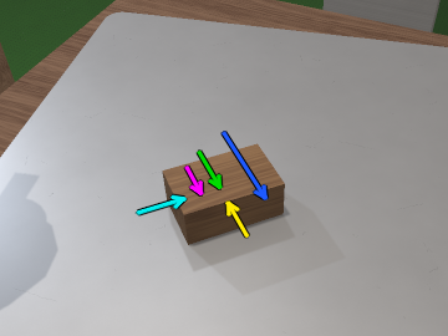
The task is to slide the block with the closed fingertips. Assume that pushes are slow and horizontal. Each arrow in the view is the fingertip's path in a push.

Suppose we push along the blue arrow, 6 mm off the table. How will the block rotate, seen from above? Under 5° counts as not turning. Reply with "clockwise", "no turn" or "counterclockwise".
clockwise
